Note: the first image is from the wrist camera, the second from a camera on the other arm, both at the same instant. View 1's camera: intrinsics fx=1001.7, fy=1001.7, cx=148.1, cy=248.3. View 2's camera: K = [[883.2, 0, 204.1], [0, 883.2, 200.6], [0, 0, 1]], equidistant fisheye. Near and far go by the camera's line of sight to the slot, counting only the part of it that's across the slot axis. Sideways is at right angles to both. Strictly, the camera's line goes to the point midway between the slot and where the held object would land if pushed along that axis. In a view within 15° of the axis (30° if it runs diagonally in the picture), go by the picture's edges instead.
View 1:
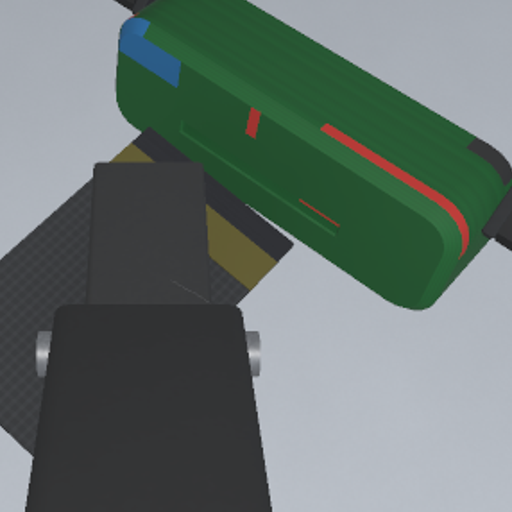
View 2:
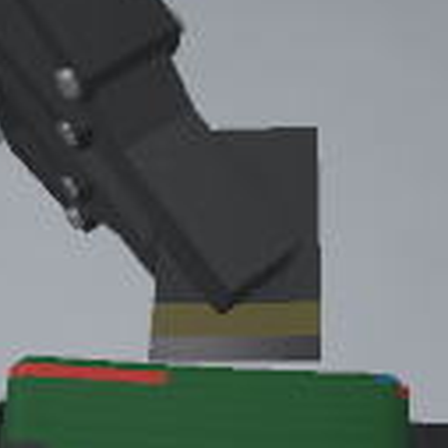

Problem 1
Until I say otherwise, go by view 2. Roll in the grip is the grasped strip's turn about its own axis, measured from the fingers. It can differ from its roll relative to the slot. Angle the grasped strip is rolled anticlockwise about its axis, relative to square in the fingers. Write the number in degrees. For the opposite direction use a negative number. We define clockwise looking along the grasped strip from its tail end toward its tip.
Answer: -14

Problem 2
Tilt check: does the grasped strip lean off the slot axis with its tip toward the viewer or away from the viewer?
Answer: Toward

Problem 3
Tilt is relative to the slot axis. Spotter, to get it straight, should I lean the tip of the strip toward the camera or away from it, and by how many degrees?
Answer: Away from the camera, 8°

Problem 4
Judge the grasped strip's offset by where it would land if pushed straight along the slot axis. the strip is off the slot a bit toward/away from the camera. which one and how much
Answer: away, 1 mm

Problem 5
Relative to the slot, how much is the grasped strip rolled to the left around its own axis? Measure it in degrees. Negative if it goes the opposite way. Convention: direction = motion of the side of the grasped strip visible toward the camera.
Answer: 8
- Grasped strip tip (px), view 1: x=219, y=185
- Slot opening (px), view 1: x=256, y=177
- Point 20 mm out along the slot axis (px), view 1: x=167, y=254
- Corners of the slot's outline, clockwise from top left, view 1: x=182, y=122, x=338, y=226, x=334, y=235, x=181, y=131
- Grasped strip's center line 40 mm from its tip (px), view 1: x=22, y=375
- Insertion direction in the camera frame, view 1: [0.66, -0.56, 0.51]
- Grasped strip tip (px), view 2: x=234, y=360
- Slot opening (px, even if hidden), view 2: x=213, y=385
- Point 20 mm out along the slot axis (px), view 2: x=219, y=267
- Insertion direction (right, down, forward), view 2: [-0.05, 0.90, -0.43]
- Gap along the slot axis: 4 mm
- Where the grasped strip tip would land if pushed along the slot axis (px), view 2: x=232, y=388
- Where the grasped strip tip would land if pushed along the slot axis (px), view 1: x=238, y=169
